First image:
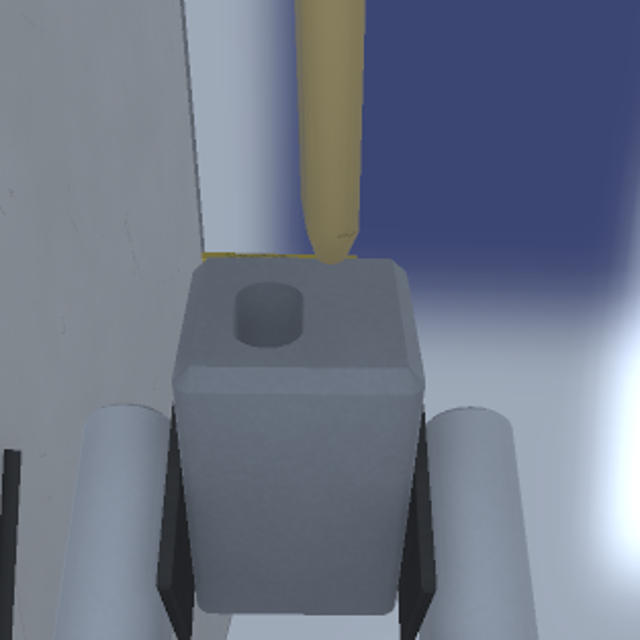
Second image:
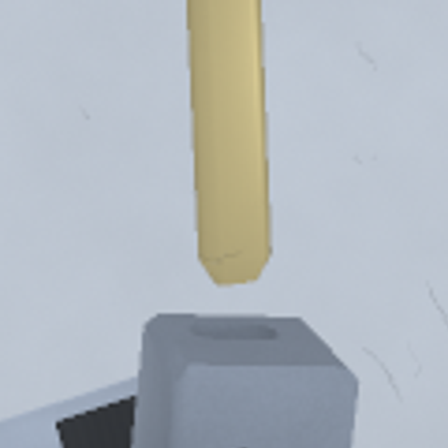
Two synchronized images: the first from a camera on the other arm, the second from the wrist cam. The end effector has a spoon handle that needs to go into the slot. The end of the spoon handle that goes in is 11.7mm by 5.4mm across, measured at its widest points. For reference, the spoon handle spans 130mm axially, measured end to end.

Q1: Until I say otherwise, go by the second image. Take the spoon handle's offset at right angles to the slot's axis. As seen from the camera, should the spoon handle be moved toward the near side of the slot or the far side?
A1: far
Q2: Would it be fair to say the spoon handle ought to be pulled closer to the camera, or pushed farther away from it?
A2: pushed
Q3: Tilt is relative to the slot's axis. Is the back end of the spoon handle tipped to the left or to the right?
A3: left
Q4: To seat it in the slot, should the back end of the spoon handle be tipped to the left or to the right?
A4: right
